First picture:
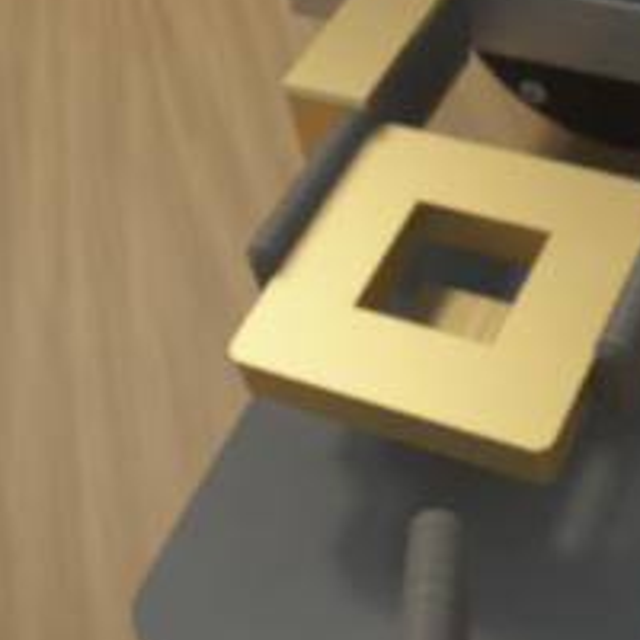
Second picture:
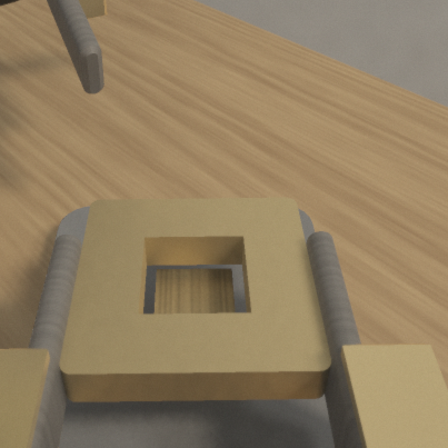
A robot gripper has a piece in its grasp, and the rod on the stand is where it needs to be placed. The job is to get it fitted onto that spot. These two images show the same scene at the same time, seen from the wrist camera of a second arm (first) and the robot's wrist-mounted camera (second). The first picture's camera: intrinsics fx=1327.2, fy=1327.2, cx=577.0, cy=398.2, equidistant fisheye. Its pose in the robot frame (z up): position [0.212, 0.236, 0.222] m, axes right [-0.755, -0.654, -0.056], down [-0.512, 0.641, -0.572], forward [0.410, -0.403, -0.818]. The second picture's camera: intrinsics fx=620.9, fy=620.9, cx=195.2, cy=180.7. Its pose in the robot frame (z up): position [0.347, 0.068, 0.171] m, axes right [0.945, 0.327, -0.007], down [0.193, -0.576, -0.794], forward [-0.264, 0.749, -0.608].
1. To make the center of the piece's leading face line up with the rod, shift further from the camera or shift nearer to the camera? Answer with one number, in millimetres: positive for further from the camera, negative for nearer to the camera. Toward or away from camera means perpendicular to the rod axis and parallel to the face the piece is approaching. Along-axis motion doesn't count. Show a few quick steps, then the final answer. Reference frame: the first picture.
The first picture: lower end at [460, 307], rod at [452, 340]
The second picture: lower end at [194, 301], rod at [194, 297]
Let g be the gap along the axis, d the offset away from the first picture's camera, and s the offset to the right in the first picture
s ≈ 2.2 mm
In the first picture it looks 4.6 mm out along the axis: 0.62 g + 0.78 d - 0.01 s = 4.6
In the second picture it looks -0.9 mm out along the axis: 0.67 g - 0.62 d - 0.41 s = -0.9
Solving: g = 3.2 mm, d = 3.4 mm
Final answer: -3.4
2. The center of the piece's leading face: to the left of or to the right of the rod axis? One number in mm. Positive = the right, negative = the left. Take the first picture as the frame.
2.2
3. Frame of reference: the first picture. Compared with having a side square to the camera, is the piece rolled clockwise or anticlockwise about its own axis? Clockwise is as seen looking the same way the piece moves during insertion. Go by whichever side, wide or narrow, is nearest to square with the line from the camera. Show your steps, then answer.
Across its lower end, its midline runs from [317, 269] to [616, 350]
Square to the camera, that would run from [299, 341] to [622, 275]
So it's rolled about 33° clockwise
Final answer: Clockwise
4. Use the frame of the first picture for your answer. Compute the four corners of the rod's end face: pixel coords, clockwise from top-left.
[424, 282], [530, 310], [483, 402], [373, 370]
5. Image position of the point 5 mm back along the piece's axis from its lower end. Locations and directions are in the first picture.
[456, 287]
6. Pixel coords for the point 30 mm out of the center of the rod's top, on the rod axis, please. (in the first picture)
[424, 206]
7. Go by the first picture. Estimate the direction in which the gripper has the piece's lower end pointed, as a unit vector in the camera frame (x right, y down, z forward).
[0.06, 0.57, 0.82]
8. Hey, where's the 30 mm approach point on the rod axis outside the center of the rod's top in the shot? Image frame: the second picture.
[193, 197]
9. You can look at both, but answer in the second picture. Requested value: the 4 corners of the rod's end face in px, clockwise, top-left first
[156, 269], [231, 268], [236, 328], [153, 329]
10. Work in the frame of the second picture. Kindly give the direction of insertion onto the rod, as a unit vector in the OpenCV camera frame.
[0.01, 0.79, 0.61]
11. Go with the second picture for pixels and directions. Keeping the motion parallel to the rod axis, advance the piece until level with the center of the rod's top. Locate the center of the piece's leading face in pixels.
[194, 310]
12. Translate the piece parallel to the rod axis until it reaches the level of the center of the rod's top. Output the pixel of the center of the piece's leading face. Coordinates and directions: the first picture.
[463, 320]
